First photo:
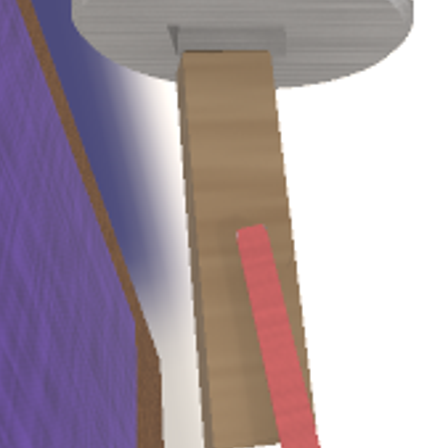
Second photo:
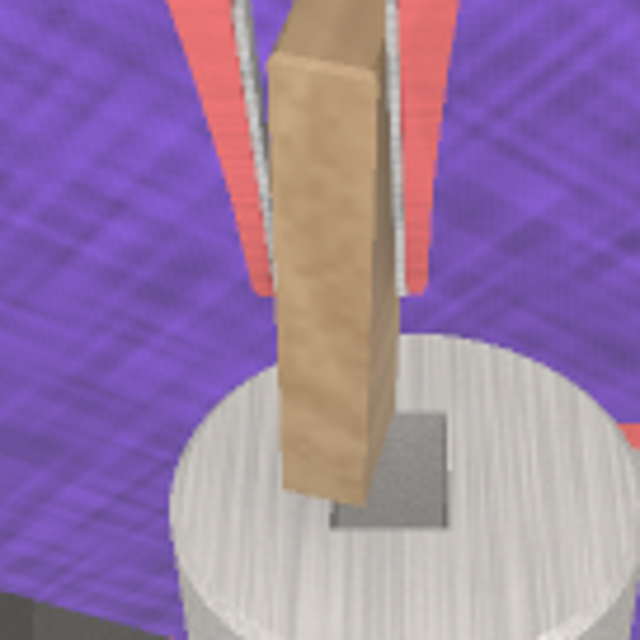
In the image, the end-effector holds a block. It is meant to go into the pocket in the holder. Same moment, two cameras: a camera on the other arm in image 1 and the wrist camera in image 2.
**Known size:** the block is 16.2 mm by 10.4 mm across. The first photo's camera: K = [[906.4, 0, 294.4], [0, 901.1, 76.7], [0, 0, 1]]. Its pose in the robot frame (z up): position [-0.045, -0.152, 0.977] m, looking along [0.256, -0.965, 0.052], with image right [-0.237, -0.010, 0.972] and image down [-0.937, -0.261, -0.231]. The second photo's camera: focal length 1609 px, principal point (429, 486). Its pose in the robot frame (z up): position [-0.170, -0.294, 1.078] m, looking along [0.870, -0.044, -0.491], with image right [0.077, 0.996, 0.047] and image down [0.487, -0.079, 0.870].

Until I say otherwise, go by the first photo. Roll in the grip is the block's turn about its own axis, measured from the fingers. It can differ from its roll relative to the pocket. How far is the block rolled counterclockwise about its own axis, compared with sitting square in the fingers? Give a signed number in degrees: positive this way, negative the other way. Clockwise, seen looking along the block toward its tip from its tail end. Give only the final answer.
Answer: -13
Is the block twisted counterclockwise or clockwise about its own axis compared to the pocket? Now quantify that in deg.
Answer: clockwise, 14 degrees
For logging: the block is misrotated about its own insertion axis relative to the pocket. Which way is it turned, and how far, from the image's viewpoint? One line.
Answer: clockwise 14 degrees
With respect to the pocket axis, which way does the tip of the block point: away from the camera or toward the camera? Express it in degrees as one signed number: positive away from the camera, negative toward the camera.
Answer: +3
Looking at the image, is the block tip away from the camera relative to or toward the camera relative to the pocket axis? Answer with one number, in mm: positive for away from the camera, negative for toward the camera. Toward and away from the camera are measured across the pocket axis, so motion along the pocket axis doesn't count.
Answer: +6
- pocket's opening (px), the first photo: (229, 41)
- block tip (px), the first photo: (222, 60)
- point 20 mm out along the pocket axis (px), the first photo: (226, 147)
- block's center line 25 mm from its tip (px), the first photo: (234, 188)
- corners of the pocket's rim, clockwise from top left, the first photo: (166, 24), (285, 24), (286, 56), (177, 56)
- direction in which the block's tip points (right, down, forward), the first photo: [-0.12, -0.91, 0.39]
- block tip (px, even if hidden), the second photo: (339, 451)
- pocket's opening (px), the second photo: (390, 468)
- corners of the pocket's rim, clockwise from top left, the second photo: (333, 411), (446, 411), (450, 528), (330, 529)
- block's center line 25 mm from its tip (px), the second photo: (341, 319)
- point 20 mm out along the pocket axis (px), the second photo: (389, 350)
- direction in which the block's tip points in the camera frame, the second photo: [-0.05, 0.59, 0.81]
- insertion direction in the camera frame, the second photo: [-0.01, 0.68, 0.73]
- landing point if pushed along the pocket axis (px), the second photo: (340, 458)
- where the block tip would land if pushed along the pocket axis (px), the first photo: (222, 54)
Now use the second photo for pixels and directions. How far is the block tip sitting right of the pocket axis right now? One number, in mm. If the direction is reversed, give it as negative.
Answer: -6
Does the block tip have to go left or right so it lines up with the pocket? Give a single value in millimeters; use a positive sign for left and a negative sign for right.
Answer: -6
